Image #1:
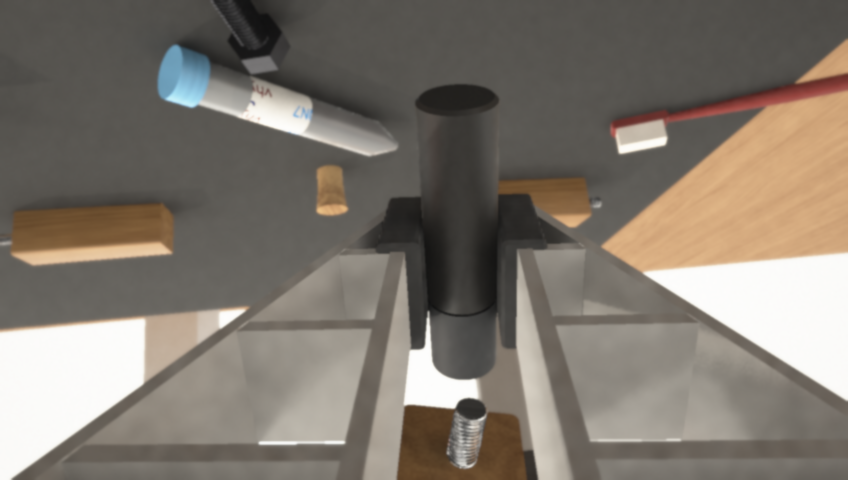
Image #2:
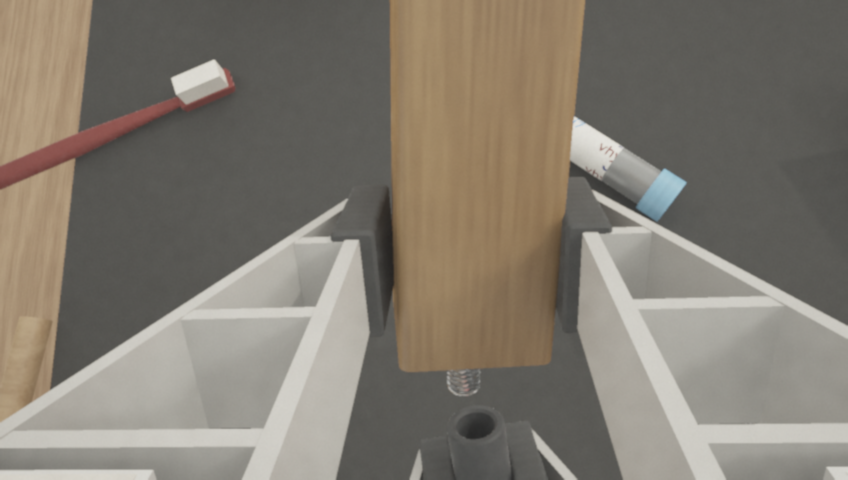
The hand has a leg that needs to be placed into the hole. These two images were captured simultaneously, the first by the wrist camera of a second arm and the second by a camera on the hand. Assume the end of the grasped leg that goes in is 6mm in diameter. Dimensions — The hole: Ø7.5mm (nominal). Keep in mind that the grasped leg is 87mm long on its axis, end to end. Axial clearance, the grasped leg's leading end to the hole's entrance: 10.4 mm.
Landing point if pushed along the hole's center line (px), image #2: [470, 430]
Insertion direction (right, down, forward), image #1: [-0.05, -0.84, -0.54]
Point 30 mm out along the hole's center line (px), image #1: [466, 469]
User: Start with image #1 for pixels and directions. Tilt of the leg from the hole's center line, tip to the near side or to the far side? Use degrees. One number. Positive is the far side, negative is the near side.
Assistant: +1.5
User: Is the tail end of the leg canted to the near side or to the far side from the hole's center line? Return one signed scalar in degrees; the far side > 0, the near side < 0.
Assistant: -1.5
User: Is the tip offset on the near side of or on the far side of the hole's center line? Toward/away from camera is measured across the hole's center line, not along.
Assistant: Near side
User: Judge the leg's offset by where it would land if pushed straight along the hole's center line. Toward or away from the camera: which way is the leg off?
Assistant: Toward the camera
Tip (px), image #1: [471, 408]
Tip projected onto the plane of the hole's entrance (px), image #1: [470, 365]
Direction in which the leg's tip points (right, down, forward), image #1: [0.10, -0.85, -0.52]
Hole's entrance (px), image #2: [475, 423]
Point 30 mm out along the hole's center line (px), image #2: [453, 287]
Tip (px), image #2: [463, 386]
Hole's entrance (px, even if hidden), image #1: [463, 358]
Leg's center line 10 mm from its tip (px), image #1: [463, 446]
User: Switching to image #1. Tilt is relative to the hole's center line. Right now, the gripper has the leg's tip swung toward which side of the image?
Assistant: Right
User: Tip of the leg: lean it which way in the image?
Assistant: Left
